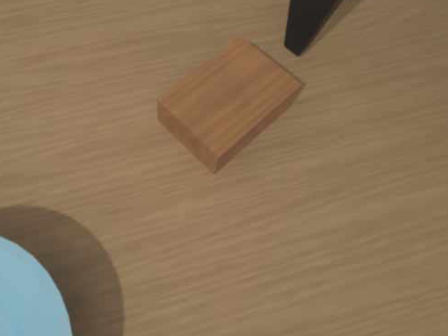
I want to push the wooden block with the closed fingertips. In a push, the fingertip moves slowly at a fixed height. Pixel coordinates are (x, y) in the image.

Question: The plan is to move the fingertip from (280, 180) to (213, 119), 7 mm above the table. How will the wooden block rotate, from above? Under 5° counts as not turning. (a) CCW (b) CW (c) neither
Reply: b
